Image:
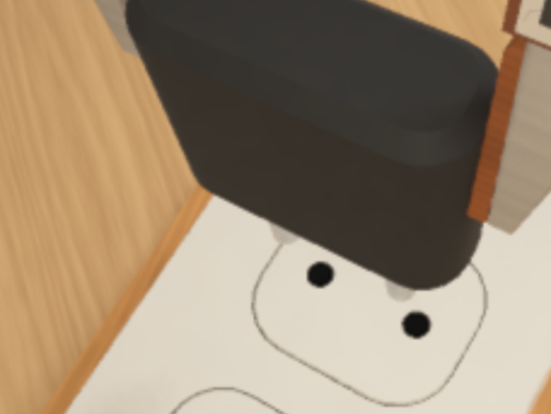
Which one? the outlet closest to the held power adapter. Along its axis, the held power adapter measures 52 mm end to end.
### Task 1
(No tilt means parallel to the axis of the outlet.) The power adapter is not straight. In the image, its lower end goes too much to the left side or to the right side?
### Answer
left

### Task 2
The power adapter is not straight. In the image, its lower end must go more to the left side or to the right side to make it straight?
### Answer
right

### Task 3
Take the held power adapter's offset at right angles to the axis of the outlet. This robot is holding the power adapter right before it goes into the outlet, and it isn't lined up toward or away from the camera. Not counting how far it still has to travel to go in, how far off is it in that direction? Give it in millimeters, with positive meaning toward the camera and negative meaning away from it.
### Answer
+3 mm

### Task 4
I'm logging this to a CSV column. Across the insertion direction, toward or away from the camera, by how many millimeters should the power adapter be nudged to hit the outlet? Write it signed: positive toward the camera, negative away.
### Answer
-3

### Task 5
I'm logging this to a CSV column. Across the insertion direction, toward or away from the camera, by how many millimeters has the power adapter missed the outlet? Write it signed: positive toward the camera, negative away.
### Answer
3

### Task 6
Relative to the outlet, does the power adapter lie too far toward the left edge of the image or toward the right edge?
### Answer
It lies too far toward the left edge.

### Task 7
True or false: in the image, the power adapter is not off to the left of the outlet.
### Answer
False
